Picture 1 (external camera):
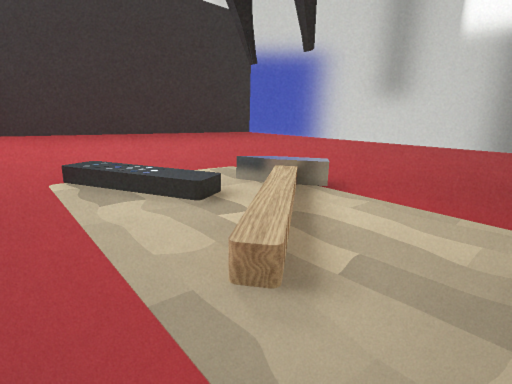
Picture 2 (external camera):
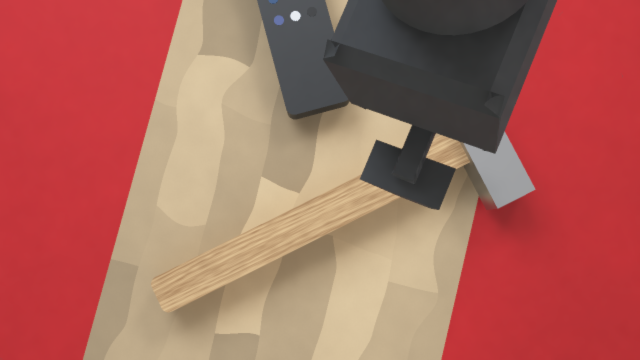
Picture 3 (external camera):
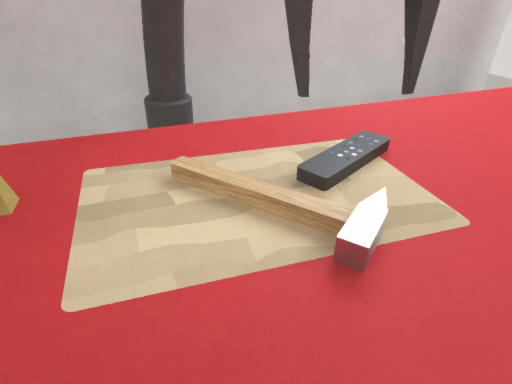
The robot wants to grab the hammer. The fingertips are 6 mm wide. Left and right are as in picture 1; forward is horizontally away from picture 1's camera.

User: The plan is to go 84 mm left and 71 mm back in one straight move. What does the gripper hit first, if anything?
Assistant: Nothing
